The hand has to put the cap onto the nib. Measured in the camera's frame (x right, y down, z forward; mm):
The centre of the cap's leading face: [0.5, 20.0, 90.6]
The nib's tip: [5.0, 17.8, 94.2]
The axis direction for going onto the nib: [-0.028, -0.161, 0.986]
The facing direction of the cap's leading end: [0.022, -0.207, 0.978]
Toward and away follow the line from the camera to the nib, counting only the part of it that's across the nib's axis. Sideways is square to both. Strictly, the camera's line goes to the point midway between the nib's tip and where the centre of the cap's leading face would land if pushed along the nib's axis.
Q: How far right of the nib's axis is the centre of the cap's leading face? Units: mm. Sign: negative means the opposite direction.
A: -4.8
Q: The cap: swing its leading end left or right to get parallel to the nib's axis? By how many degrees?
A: Left, 3°
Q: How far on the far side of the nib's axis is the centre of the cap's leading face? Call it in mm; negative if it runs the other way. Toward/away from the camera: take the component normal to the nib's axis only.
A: 0.8
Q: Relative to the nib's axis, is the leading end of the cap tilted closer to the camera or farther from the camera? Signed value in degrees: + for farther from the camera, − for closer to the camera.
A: -2
